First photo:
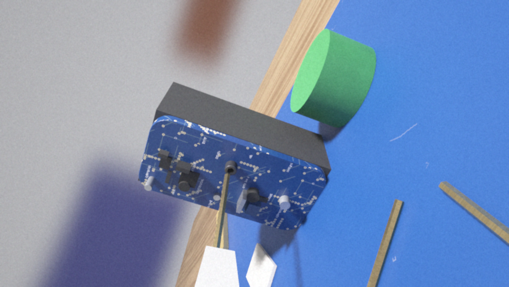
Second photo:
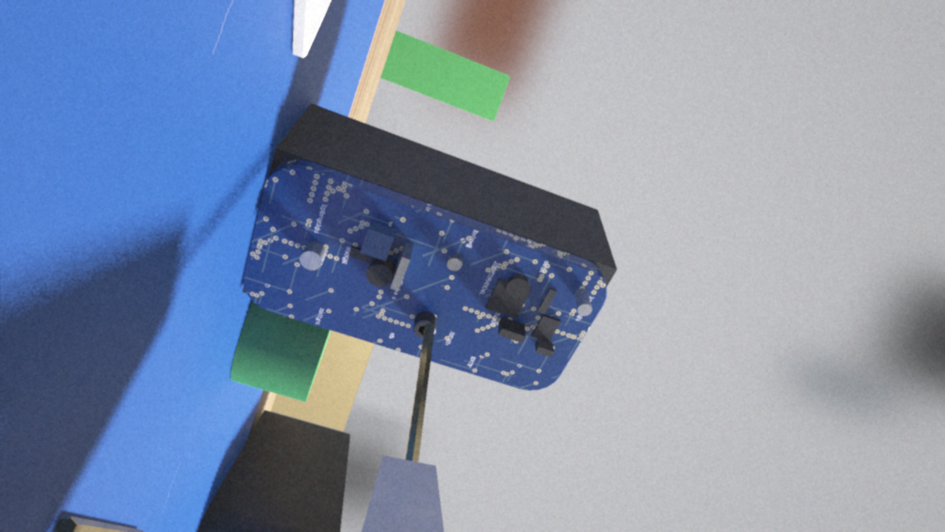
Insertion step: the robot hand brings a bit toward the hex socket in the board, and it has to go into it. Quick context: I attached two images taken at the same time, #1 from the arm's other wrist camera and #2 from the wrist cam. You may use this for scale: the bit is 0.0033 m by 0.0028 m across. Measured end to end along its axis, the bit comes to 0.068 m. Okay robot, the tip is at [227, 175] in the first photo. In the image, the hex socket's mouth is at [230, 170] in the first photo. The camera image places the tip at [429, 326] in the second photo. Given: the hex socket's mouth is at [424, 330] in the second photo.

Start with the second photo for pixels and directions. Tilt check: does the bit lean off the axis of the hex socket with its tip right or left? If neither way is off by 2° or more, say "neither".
neither
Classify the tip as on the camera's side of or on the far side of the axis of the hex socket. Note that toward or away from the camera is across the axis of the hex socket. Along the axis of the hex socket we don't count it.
camera's side
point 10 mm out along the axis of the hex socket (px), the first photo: [229, 182]
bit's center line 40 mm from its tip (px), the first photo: [218, 230]
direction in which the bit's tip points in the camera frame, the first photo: [0.02, -0.52, 0.85]
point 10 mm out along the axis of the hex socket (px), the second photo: [421, 352]
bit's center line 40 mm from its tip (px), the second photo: [416, 429]
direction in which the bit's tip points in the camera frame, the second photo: [0.02, -0.52, 0.85]
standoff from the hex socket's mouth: 1.2 mm
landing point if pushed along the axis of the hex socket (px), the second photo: [430, 324]
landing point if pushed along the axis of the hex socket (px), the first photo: [227, 174]
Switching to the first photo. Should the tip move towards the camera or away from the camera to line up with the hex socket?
towards
